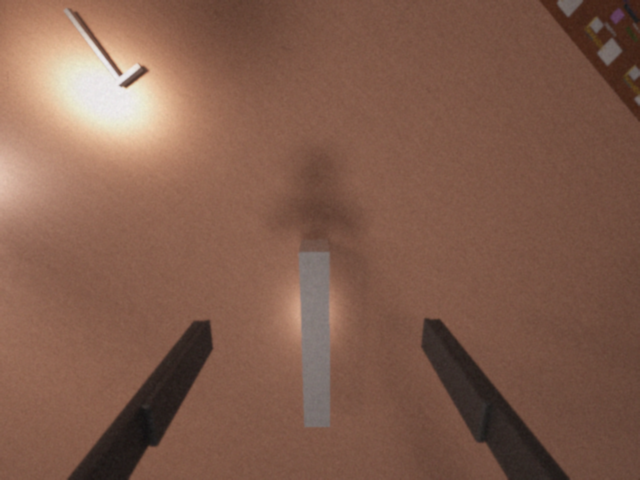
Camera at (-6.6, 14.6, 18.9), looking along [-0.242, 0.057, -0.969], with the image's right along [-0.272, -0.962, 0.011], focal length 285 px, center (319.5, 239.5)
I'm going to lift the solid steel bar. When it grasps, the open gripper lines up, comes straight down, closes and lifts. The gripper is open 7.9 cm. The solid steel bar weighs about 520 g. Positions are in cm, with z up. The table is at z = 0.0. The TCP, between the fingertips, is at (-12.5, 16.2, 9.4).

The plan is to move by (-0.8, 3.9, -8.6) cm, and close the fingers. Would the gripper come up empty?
Yes
